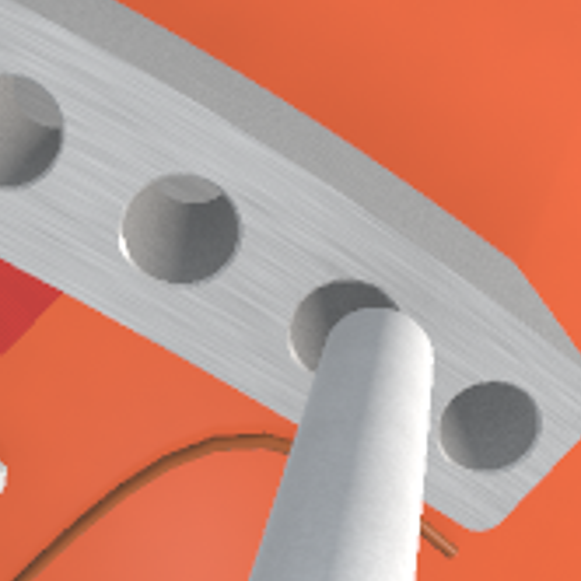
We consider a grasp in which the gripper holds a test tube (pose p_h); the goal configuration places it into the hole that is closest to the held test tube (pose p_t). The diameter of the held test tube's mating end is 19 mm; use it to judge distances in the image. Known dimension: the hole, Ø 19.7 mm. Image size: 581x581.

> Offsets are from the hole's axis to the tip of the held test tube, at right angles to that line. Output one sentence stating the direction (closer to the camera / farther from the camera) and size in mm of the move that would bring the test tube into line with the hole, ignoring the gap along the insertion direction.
Move it 2.7 mm closer to the camera.
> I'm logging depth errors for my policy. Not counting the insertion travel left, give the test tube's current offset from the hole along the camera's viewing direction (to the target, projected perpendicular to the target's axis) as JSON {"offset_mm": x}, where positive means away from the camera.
{"offset_mm": 2.7}
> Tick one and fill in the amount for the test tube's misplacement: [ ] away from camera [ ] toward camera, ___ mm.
Away from camera, 2.7 mm
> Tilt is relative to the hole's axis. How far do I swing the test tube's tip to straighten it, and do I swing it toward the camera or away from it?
4°, toward the camera
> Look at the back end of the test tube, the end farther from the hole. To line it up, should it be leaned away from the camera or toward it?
Away
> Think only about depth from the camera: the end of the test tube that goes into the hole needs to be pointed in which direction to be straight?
Toward the camera
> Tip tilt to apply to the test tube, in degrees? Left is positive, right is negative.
+11°
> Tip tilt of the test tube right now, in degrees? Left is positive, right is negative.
-11°
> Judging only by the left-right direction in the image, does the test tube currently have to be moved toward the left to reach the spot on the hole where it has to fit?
Yes
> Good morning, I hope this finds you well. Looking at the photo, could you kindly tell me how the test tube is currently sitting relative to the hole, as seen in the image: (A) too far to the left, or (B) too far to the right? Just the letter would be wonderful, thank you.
B
